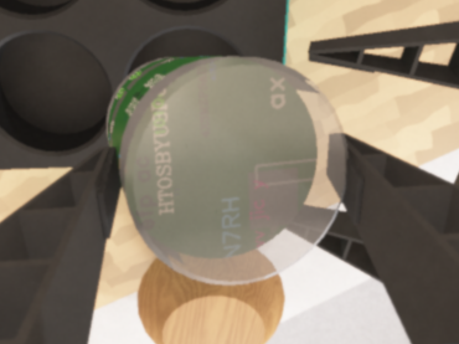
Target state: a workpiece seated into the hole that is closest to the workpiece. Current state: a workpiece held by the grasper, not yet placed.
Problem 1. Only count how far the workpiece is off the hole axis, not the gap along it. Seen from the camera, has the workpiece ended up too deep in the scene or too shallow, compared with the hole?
Too deep

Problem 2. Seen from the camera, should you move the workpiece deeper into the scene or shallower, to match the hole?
Shallower

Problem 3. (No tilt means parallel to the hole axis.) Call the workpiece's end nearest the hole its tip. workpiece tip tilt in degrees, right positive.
-11

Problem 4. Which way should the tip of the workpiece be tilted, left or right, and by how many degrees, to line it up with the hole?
Right, 11 degrees

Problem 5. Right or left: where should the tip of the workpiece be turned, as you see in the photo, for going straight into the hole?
right

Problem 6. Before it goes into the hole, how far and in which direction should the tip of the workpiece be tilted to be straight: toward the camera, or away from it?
15° toward the camera

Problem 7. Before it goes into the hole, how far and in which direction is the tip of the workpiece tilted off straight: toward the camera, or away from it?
15° away from the camera

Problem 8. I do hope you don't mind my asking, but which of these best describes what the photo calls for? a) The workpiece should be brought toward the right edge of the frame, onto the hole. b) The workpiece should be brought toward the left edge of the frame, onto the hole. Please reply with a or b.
a

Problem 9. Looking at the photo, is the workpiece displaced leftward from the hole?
Yes

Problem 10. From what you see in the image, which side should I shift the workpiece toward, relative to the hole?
The right
